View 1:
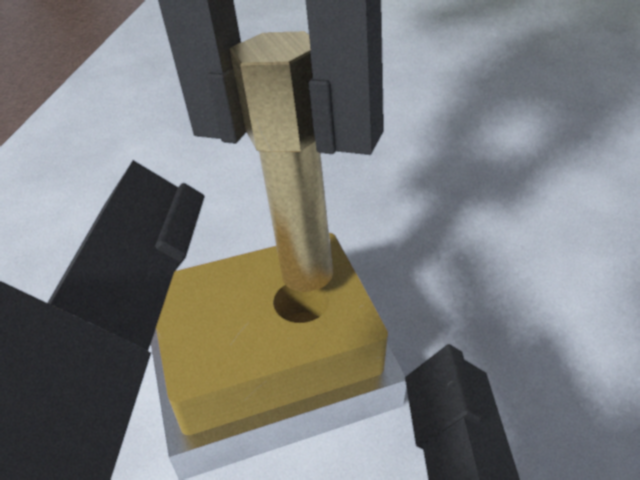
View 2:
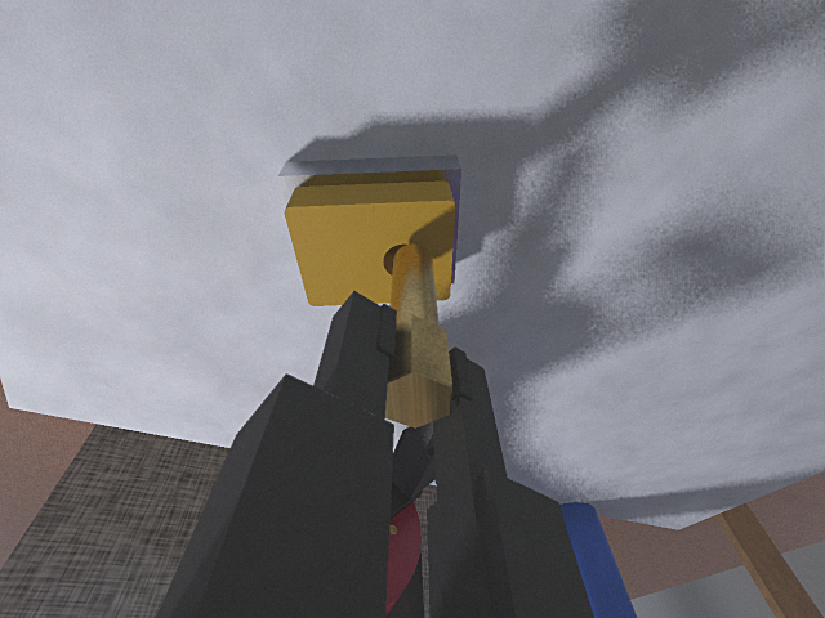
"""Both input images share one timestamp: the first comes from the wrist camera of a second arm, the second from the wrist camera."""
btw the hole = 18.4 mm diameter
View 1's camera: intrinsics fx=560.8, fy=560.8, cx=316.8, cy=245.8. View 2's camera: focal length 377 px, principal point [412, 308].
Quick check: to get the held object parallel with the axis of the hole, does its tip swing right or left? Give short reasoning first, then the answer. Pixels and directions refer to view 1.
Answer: Tip at [307, 273]
50 mm back along its center line: [287, 138]
If it were straight, that would be at [300, 145]
The difference has a component of 12.2 px left
At about 3.73 px/mm, that's 12.2 / 3.73 = 3.3 mm
Its tail end leans asin(3.3 / 50) = 4° that way, so its tip points right
Answer: Left
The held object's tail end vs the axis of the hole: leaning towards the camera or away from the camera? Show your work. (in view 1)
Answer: If it were straight, the held object would be seen about 43° from end-on
It's seen about 48° from end-on
Its tail end leans 48 - 43 = 5° away from the camera, so its tip points towards the camera
Answer: Away
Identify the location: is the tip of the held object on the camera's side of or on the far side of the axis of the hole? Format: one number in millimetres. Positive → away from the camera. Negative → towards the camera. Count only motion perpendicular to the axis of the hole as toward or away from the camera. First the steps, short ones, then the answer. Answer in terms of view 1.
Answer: View 1: tip at [307, 273], hole at [300, 301]
View 2: tip at [413, 262], hole at [403, 261]
Let g be the gap along the axis, d the offset away from view 1's camera, and s the offset to the right in view 1
s ≈ 2.7 mm
In view 1 it looks 8.8 mm out along the axis: 0.65 g + 0.76 d - 0.01 s = 8.8
In view 2 it looks 0.3 mm out along the axis: 0.56 g - 0.8 d + 0.22 s = 0.3
Solving: g = 7.2 mm, d = 5.4 mm
Answer: 5.4
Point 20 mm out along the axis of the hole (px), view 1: [298, 258]
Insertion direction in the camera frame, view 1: [0.02, 0.72, 0.70]
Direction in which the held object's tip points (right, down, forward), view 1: [0.09, 0.76, 0.64]
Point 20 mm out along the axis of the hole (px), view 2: [405, 289]
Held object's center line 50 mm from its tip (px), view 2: [413, 339]
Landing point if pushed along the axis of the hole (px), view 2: [412, 252]
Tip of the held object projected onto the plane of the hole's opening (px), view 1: [308, 288]
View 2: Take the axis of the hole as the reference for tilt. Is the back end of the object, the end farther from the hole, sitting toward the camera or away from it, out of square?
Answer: Toward the camera
